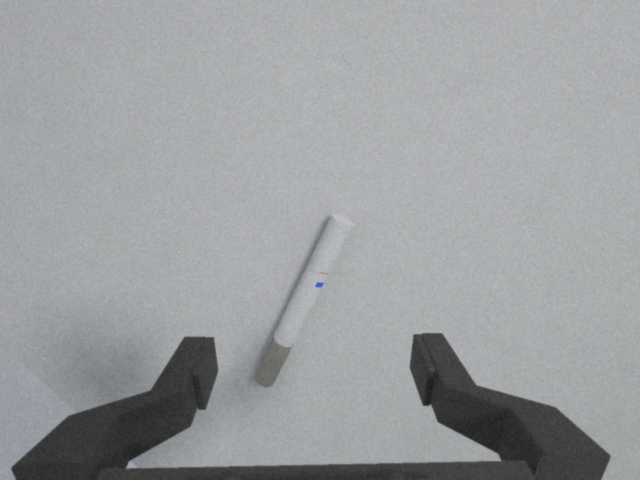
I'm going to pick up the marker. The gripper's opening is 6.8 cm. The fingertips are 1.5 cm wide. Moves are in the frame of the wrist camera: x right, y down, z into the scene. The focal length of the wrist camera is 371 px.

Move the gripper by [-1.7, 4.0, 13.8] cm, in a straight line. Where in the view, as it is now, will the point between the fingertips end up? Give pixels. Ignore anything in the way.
[293, 350]

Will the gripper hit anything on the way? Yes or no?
No
